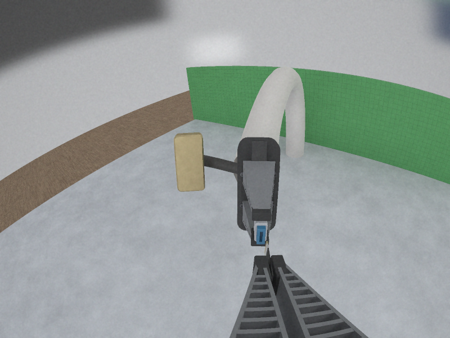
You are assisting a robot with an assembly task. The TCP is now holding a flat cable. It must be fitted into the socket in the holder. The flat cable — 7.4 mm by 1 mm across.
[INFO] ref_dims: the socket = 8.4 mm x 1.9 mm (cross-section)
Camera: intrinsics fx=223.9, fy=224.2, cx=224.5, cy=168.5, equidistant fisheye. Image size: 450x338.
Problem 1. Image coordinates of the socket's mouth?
(261, 237)
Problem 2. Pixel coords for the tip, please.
(266, 246)
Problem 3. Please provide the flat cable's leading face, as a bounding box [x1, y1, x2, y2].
[264, 241, 267, 252]
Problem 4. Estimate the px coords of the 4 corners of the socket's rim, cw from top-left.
(260, 231), (262, 231), (262, 242), (259, 242)
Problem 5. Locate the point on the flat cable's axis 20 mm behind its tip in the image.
(268, 261)
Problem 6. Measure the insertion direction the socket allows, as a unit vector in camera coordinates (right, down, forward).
[0.11, -0.27, 0.96]
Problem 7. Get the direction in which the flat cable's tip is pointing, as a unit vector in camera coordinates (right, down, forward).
[0.11, -0.07, 0.99]
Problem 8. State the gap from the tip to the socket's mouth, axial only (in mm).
13.0
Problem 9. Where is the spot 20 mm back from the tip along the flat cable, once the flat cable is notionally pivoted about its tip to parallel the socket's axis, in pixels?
(267, 267)
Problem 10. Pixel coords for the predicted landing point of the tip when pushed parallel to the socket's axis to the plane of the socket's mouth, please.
(265, 235)
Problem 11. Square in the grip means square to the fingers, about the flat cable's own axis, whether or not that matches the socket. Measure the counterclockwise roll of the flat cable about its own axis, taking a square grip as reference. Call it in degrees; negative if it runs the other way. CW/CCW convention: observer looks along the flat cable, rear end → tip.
-4.3
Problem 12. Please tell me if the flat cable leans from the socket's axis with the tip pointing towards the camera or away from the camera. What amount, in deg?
11.9° away
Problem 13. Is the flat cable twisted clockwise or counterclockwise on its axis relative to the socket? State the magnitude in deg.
5.1° clockwise
